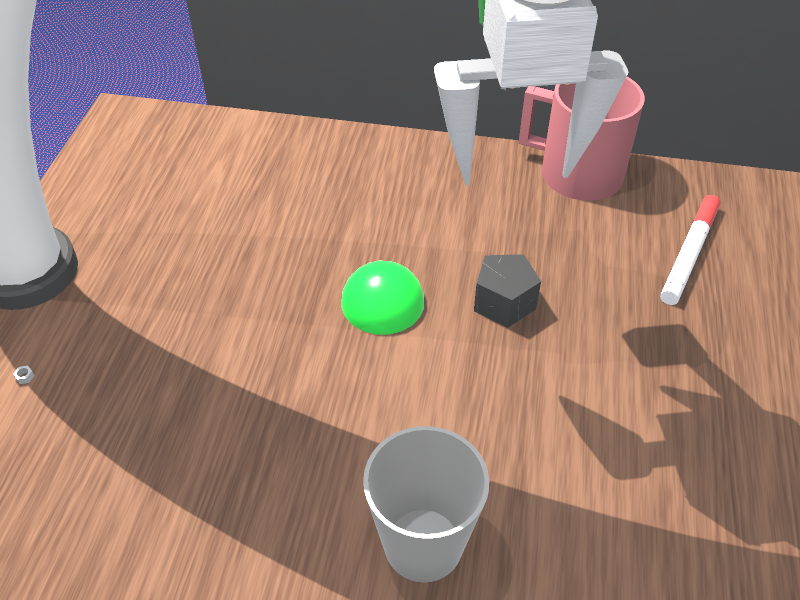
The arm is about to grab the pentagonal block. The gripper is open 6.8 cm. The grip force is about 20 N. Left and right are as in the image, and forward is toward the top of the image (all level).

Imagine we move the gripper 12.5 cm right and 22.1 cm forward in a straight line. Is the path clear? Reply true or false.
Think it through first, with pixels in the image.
Path of the gripper's tip: [516, 180] to [635, 13]
Height above the table: 16.6 cm to 16.6 cm
Nothing is in the way.
Answer: true
